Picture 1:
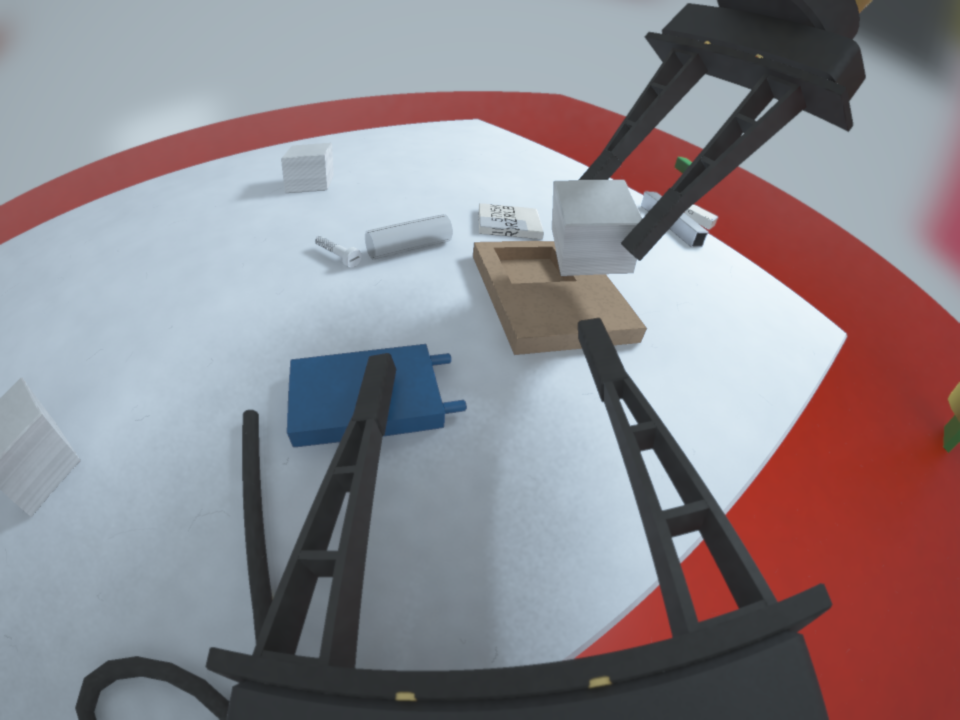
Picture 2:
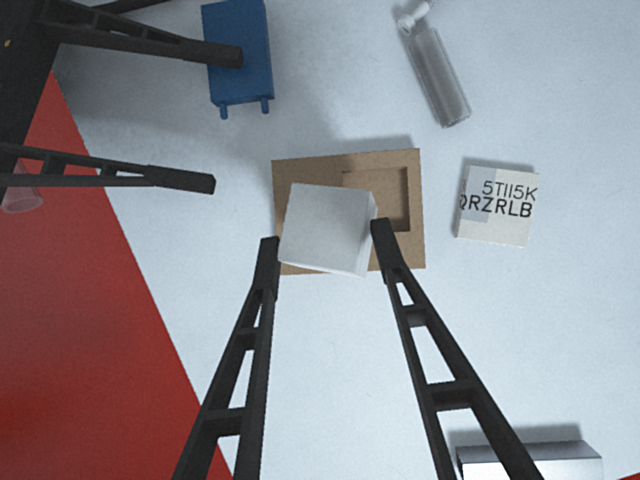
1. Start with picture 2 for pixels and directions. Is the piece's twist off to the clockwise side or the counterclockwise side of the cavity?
clockwise
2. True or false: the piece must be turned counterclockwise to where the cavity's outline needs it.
True
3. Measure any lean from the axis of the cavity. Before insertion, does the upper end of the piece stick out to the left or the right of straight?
left
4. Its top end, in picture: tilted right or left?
left
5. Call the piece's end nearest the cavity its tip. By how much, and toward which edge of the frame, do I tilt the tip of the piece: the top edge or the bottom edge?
12° toward the top edge
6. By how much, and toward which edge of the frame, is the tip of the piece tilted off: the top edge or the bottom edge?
12° toward the bottom edge
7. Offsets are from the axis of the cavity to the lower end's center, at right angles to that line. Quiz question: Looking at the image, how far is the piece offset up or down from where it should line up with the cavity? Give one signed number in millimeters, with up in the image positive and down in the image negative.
-20.9 mm
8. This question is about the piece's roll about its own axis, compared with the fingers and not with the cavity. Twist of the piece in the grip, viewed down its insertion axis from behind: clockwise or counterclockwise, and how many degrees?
Clockwise 20°
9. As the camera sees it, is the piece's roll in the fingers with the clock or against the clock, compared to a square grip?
with the clock
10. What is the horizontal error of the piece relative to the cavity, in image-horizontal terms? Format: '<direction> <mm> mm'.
left 21.1 mm
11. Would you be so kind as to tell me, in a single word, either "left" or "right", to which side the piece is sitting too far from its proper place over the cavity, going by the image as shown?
left
